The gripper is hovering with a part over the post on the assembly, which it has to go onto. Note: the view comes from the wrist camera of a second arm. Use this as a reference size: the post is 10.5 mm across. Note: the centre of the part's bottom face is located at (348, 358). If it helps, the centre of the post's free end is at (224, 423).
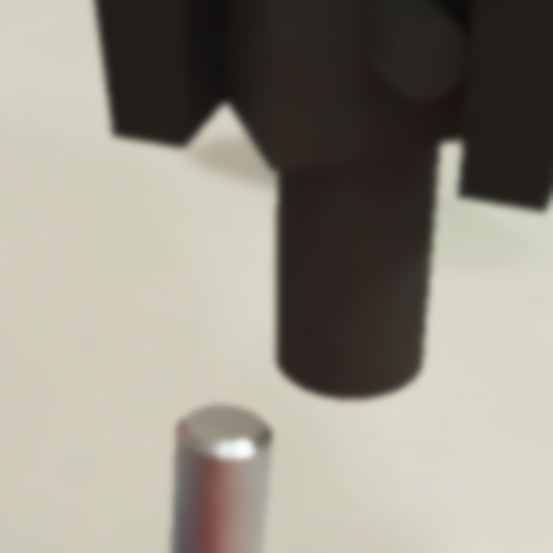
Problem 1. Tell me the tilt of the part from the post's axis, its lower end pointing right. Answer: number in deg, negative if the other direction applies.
3
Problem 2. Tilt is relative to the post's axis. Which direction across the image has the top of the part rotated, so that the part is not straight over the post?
Left
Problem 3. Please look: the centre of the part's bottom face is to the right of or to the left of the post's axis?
Right
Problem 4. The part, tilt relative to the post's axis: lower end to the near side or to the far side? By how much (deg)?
Far side, 8 degrees
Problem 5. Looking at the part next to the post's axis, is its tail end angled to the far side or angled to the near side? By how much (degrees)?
Near side, 8 degrees
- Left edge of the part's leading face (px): (274, 355)
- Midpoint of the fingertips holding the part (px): (356, 117)
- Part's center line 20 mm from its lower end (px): (356, 191)
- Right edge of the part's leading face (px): (424, 361)
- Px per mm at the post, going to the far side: 4.6
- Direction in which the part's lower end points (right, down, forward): [0.09, 0.81, 0.58]
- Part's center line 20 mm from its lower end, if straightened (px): (365, 179)
